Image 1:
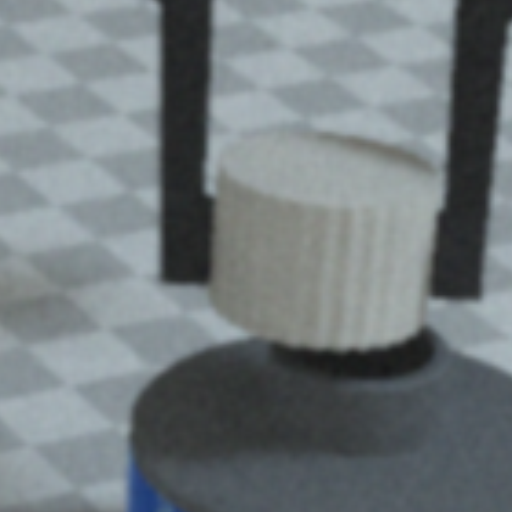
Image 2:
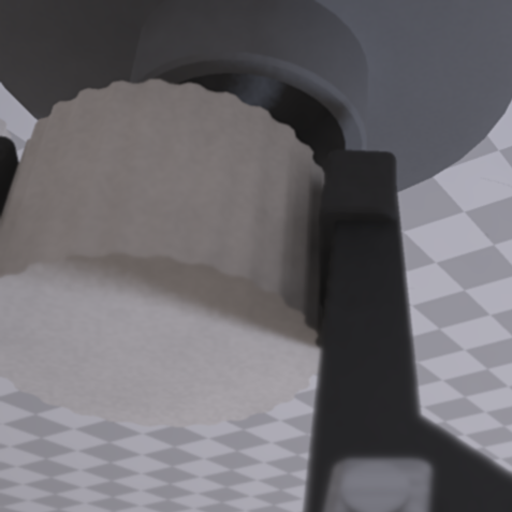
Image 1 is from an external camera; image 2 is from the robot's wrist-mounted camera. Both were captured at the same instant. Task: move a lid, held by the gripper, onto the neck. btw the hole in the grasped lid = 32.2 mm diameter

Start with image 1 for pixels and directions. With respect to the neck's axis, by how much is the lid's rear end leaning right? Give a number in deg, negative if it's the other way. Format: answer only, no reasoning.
1.0

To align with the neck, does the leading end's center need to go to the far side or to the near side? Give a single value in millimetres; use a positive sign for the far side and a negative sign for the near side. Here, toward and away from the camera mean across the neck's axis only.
1.4

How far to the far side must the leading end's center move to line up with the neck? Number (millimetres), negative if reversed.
1.4

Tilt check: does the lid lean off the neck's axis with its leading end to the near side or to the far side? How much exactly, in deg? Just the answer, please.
4.9° to the near side

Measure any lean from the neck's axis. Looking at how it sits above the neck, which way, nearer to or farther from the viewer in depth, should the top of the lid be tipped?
Toward the viewer
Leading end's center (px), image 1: [317, 307]
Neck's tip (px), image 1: [360, 345]
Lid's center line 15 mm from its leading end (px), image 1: [325, 220]
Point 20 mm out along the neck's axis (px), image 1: [369, 235]
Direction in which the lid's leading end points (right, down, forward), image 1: [-0.10, 0.84, 0.53]
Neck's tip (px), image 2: [247, 142]
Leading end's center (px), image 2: [181, 190]
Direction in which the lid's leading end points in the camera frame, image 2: [-0.07, -0.80, 0.60]
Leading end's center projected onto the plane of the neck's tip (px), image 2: [188, 146]
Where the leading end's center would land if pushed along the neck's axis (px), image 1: [314, 345]
